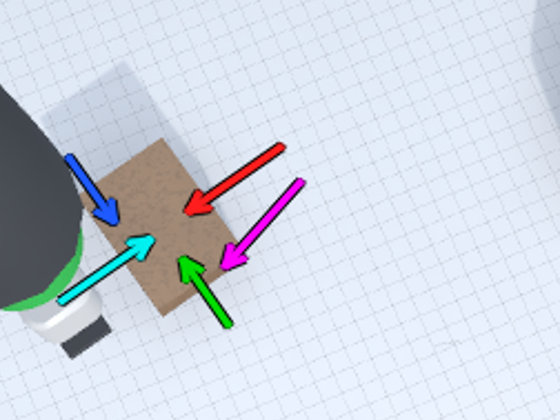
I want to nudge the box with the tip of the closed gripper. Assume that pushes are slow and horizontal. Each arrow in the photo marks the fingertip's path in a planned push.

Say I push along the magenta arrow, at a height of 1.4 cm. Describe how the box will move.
It slides, and turns clockwise by about 20° (seen from above).
